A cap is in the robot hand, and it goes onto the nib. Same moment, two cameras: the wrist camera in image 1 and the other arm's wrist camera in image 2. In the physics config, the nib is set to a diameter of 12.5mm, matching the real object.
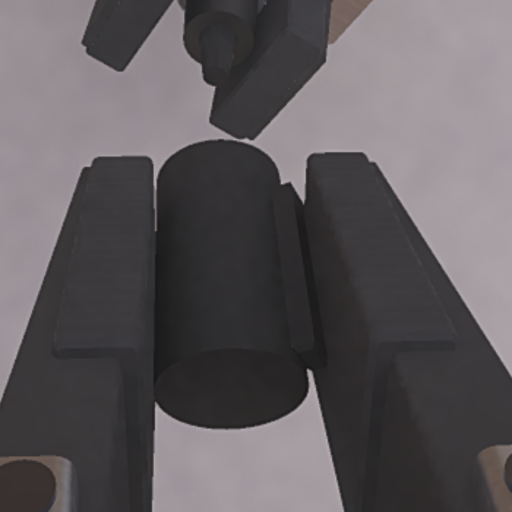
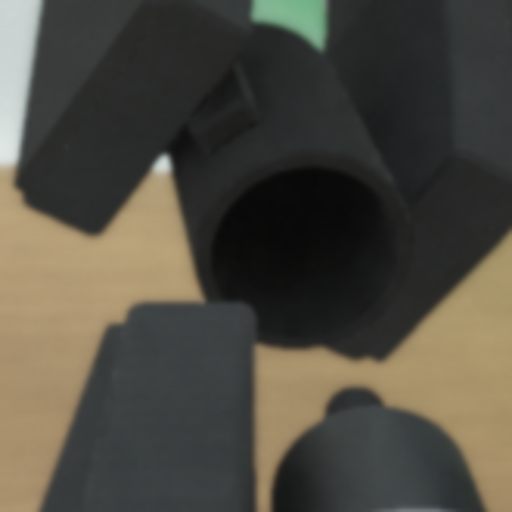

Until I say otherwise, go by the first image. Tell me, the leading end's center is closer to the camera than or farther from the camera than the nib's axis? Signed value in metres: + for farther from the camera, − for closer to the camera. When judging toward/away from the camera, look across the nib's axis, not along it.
0.0000
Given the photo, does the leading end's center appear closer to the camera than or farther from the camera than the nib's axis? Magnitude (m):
0.0000 m
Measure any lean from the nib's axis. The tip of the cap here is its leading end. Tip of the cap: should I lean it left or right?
Right.
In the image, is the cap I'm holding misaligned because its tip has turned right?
No
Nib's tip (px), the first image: (215,76)
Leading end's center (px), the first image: (218,182)
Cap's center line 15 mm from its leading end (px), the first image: (224,276)
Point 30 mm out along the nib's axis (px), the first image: (201,227)
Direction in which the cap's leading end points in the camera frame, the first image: [-0.02, -0.67, 0.75]
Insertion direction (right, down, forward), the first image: [0.07, -0.65, 0.76]
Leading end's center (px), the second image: (305,254)
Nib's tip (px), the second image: (354,413)
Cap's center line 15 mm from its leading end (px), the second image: (274,173)
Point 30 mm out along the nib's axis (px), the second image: (316,221)
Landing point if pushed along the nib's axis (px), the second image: (331,402)
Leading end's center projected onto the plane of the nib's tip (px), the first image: (225,77)
